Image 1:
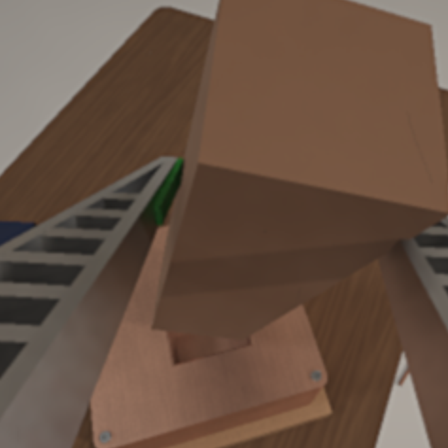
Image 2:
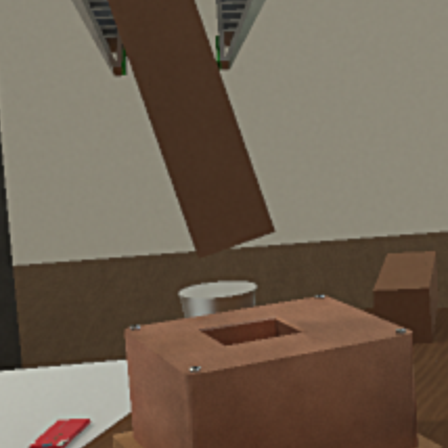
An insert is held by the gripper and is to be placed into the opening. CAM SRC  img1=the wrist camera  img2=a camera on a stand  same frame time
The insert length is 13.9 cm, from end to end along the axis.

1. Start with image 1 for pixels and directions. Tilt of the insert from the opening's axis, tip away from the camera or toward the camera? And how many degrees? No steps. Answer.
12 deg away

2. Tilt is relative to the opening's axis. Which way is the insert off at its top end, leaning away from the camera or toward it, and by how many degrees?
Toward the camera, 12°

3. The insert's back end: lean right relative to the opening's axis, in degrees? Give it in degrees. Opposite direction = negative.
+11

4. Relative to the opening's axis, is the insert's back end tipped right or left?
Right

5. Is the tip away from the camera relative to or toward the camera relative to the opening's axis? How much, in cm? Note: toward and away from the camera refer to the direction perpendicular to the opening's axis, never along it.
0.42 cm toward

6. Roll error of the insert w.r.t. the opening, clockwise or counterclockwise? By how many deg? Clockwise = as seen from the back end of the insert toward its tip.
19 deg clockwise

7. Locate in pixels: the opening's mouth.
(204, 316)

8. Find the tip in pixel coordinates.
(203, 289)

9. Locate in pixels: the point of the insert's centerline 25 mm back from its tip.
(213, 274)

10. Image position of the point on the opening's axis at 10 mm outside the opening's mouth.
(202, 309)

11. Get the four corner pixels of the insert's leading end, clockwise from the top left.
(165, 241), (249, 255), (242, 340), (151, 329)

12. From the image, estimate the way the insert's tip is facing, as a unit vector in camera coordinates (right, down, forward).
[-0.26, 0.36, 0.90]

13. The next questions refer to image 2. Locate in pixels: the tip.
(237, 243)

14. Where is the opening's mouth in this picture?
(251, 330)

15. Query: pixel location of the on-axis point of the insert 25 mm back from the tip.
(221, 196)

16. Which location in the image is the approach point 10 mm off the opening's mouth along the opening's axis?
(250, 311)

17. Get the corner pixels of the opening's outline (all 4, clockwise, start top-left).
(200, 329), (274, 316), (304, 331), (226, 345)

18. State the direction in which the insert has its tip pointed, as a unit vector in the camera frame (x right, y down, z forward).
[0.32, 0.95, 0.03]

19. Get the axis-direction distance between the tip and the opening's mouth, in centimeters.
4.45

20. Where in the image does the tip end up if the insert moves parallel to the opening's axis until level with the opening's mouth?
(243, 329)

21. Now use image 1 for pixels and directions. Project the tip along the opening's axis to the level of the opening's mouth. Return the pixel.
(211, 322)

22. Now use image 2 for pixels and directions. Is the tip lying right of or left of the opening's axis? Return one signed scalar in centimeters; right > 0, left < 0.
-0.39

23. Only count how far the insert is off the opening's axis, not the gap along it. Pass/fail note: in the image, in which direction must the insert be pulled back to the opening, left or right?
Right
